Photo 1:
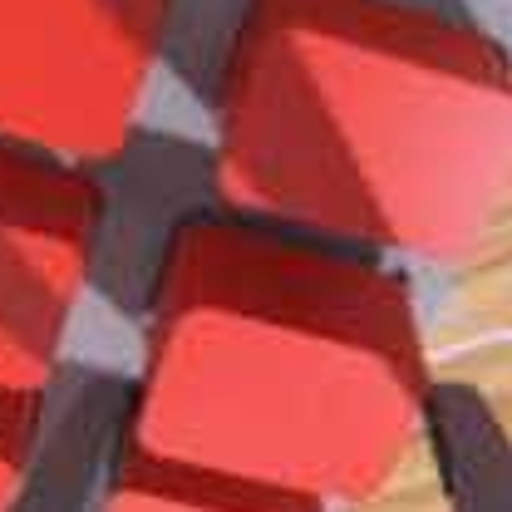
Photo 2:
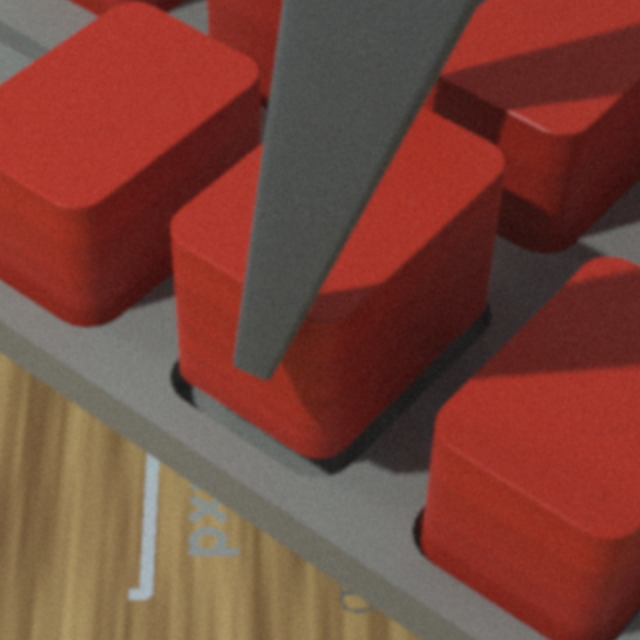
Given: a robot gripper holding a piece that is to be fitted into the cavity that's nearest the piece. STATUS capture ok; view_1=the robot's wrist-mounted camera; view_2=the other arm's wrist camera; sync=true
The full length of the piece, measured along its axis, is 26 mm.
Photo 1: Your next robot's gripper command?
It's lined up and straight, so slide it straight in.

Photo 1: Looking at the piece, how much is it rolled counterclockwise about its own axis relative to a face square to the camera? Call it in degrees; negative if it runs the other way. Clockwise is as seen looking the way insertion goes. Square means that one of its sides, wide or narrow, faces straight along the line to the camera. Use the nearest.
-23

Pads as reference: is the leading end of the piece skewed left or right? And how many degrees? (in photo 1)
left, 2 degrees

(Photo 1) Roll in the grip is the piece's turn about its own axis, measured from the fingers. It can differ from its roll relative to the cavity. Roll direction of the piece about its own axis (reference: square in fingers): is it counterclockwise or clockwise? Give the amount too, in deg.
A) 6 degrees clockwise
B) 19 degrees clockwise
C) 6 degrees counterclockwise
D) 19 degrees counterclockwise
B
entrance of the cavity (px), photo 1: [274, 307]
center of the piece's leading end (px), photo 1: [276, 315]
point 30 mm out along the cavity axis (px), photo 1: [280, 414]
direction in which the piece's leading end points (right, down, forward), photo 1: [-0.04, -0.47, 0.88]
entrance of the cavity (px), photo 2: [333, 344]
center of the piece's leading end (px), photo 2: [335, 332]
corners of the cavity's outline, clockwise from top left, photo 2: [152, 380], [342, 215], [508, 309], [323, 492]
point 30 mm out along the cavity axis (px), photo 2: [341, 184]
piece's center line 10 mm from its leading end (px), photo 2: [337, 281]
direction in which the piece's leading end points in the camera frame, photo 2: [0.00, 0.65, 0.76]
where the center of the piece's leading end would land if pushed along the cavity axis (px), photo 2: [334, 345]
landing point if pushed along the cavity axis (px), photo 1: [276, 306]
